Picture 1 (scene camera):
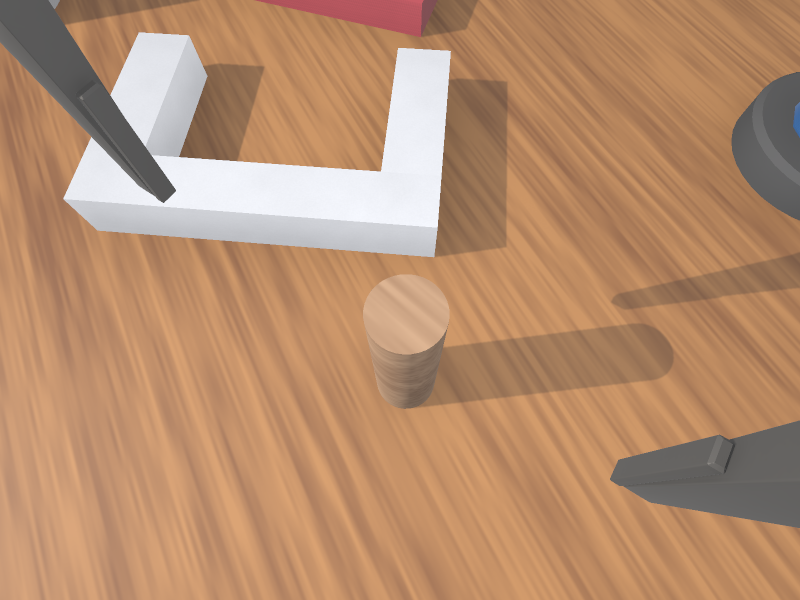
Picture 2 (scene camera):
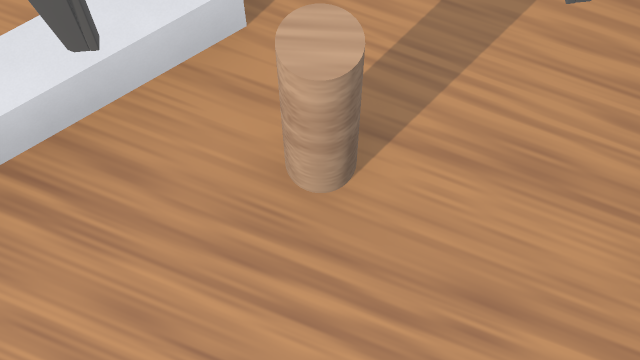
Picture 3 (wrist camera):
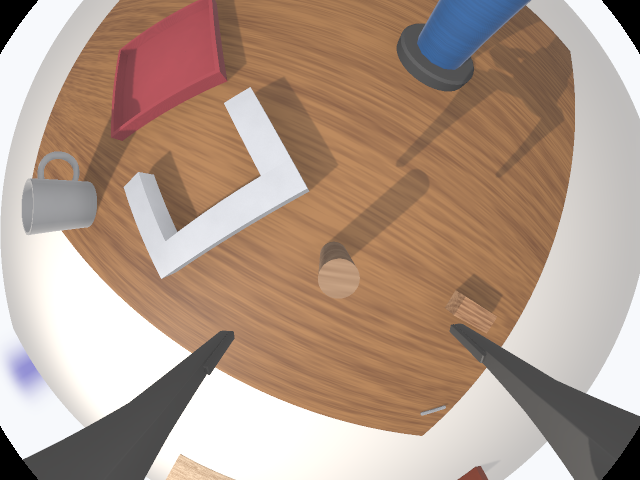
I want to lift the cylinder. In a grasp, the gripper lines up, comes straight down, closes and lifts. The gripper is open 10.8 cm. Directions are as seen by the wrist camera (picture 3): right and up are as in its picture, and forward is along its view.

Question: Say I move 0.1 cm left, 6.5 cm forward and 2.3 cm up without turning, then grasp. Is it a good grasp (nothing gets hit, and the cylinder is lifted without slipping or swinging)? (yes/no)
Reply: yes

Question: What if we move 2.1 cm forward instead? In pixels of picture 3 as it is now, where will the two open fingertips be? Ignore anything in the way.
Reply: [247, 320] and [432, 316]

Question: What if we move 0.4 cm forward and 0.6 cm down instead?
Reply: [238, 342] and [444, 335]
